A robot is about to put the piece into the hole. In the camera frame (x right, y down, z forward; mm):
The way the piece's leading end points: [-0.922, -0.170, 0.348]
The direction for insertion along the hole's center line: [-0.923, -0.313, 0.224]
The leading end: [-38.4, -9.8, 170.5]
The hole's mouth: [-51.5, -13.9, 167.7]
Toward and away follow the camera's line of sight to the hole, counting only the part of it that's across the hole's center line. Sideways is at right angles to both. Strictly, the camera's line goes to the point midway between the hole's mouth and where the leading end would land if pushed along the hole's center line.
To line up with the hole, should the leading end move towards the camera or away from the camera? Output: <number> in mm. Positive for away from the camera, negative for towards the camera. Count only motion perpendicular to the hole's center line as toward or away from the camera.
-5.8
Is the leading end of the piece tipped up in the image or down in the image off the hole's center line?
Down
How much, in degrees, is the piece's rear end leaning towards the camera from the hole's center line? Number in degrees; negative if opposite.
+8
